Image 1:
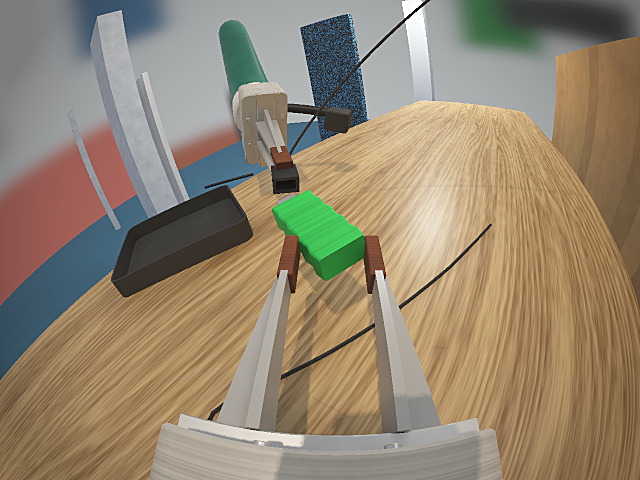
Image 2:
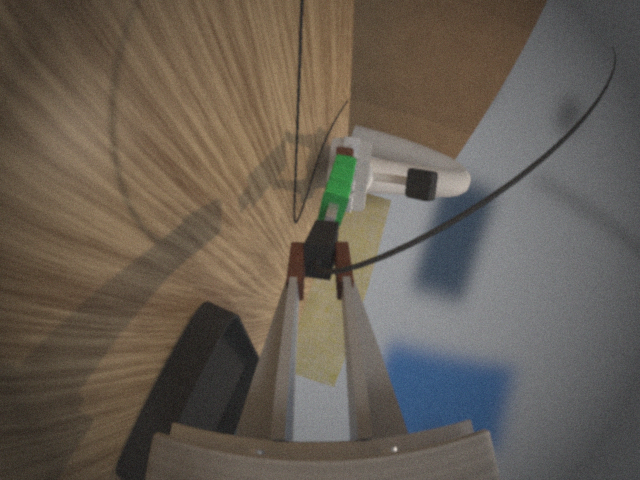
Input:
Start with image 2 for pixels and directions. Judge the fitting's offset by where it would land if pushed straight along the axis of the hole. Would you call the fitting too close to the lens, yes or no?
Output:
No
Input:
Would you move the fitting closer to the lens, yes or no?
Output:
Yes
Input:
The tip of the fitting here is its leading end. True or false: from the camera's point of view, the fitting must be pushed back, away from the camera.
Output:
False
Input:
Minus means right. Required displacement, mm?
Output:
-2 mm
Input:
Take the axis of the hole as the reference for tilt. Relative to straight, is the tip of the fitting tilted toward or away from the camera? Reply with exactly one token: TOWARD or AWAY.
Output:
AWAY
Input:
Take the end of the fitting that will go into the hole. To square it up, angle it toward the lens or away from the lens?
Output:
Toward the lens
